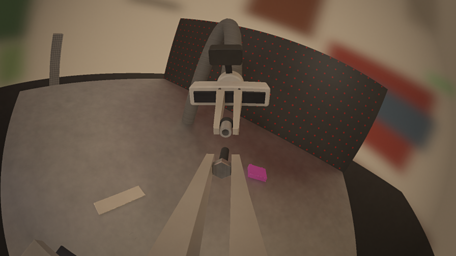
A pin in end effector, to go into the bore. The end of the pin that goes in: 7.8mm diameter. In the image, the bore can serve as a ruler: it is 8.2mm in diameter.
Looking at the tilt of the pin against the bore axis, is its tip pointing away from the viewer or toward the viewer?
Away
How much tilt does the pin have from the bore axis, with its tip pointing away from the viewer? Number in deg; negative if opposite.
+11
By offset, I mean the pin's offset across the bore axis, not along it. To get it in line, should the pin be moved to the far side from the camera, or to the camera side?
To the camera side, 2 mm.
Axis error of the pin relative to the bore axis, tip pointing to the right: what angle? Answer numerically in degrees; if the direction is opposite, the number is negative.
+2
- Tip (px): [225, 150]
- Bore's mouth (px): [225, 132]
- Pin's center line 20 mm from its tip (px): [223, 161]
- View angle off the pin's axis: 27°
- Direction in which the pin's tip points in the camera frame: [0.06, -0.32, 0.95]
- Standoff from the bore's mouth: 29 mm
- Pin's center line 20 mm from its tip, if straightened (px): [223, 165]
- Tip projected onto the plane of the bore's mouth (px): [226, 134]
